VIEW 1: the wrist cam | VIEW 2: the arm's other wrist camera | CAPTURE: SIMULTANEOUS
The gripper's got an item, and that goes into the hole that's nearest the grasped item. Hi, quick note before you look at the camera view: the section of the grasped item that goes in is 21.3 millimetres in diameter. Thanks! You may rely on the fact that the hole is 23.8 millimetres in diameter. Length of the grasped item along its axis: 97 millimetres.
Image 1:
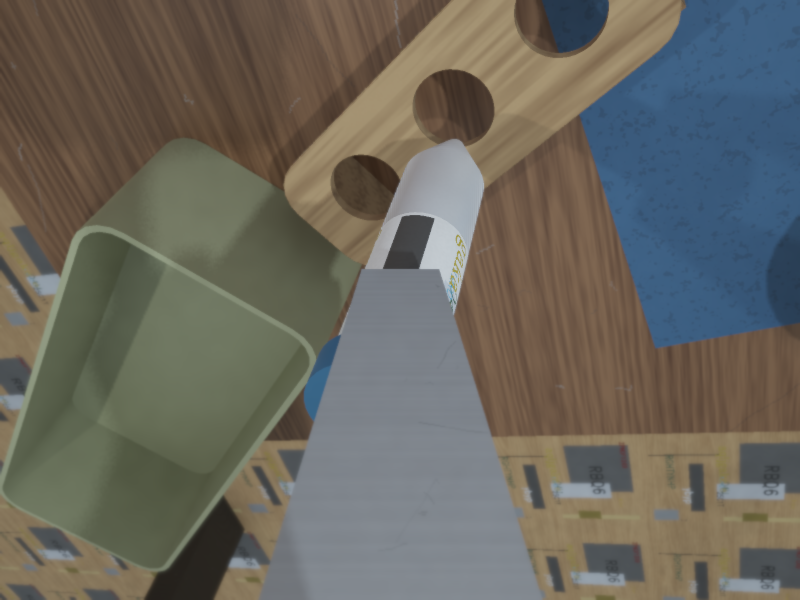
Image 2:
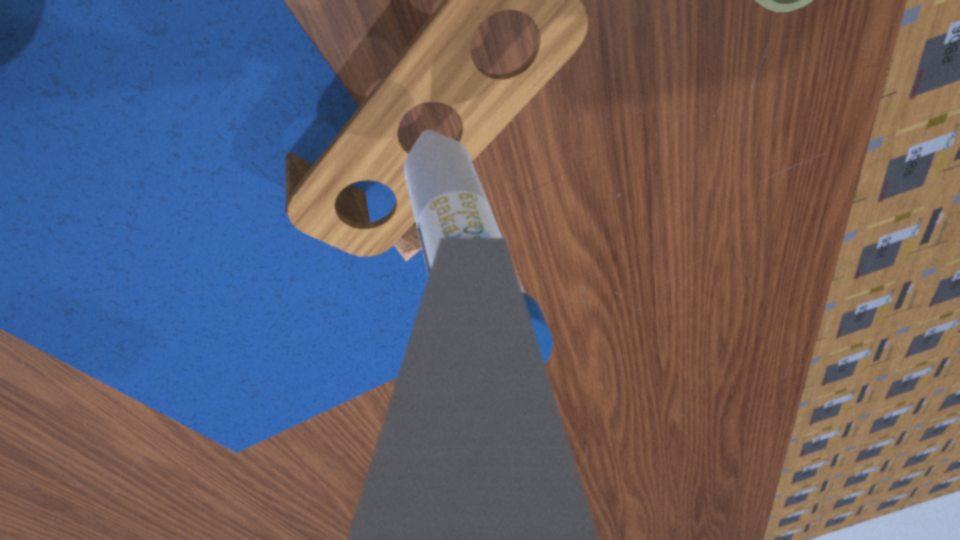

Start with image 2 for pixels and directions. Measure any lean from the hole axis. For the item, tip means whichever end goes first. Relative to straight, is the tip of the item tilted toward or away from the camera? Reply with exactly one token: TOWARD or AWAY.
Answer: AWAY
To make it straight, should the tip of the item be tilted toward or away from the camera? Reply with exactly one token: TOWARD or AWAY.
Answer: TOWARD
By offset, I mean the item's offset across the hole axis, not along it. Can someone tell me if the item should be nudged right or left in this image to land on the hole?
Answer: It should be nudged right.
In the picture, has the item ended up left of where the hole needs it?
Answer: Yes
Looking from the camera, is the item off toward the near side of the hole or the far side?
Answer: Near side
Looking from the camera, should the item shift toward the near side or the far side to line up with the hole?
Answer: Far side
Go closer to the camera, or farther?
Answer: Farther.
